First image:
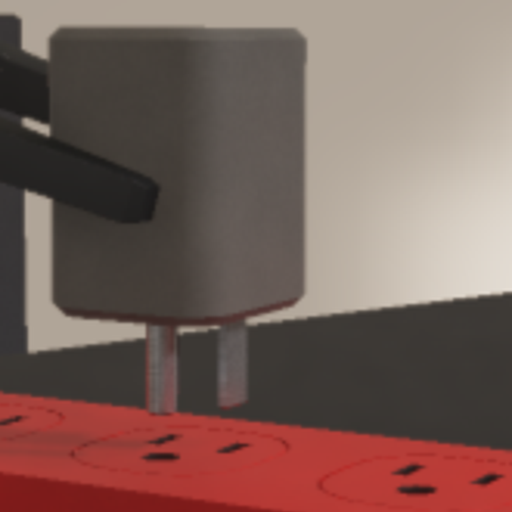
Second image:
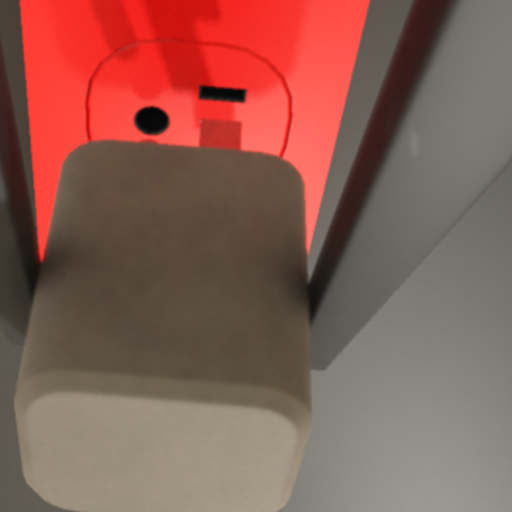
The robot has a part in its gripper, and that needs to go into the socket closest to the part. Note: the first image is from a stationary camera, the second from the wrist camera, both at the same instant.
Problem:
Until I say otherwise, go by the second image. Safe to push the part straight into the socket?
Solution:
Yes. It's lined up and straight, so push it straight in.
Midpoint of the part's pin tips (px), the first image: [181, 407]
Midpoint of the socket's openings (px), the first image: [181, 449]
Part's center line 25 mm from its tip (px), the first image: [180, 248]
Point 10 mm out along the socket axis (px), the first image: [180, 387]
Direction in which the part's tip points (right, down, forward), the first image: [-0.01, 0.99, 0.15]
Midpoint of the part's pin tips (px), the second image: [185, 151]
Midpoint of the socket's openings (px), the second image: [187, 124]
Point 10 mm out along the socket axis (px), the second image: [184, 164]
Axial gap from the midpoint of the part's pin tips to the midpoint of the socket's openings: 6.8 mm
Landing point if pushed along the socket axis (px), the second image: [187, 124]
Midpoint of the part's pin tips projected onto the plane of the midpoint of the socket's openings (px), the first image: [181, 450]
